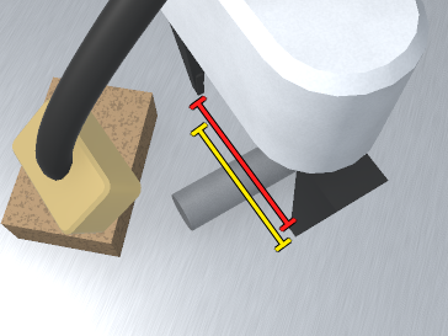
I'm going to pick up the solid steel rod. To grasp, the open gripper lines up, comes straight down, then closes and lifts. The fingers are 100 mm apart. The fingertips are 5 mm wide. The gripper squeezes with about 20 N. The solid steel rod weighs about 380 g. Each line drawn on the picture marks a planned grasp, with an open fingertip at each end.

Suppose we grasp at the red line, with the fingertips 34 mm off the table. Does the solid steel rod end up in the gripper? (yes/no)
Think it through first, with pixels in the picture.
Open fingertips: (197, 102) and (288, 224)
Way in: clear.
Between the pads: nothing. They close 7 mm short of it.
Answer: no
